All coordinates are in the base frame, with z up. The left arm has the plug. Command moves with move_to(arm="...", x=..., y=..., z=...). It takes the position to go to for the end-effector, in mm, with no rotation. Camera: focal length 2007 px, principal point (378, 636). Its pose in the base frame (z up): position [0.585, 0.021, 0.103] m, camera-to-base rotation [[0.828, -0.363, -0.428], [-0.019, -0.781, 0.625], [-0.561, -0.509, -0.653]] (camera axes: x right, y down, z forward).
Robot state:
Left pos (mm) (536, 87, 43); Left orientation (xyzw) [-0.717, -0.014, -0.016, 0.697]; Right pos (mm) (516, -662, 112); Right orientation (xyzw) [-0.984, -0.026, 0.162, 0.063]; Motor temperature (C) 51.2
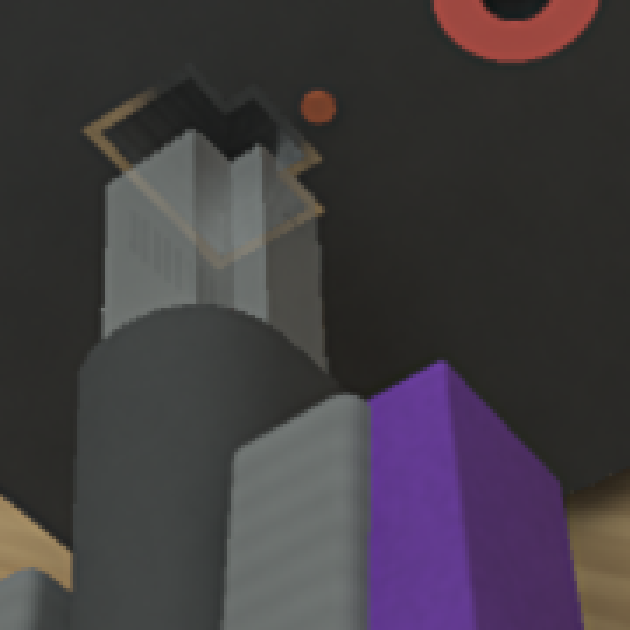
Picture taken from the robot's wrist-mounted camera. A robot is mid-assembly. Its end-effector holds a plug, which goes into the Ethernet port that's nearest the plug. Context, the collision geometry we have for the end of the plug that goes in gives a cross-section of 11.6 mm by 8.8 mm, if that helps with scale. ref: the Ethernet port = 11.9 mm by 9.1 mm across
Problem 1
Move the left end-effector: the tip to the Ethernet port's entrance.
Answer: move_to(arm="left", x=535, y=92, z=43)
